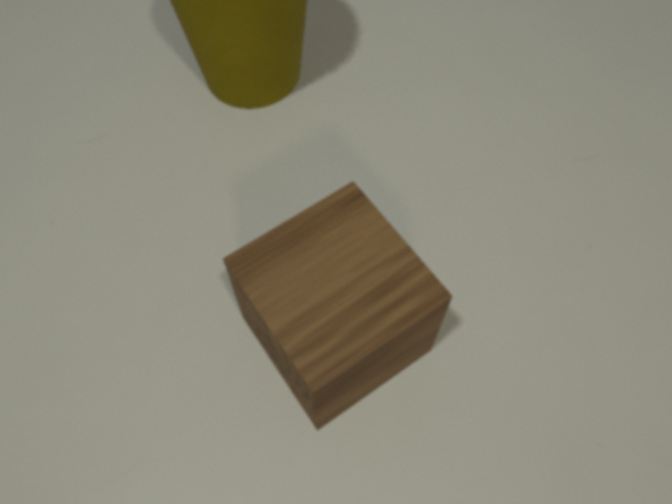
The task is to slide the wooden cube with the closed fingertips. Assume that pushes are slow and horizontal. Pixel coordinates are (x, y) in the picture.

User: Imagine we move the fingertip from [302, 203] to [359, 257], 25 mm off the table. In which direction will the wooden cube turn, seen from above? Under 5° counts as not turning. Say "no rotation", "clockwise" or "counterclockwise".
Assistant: clockwise
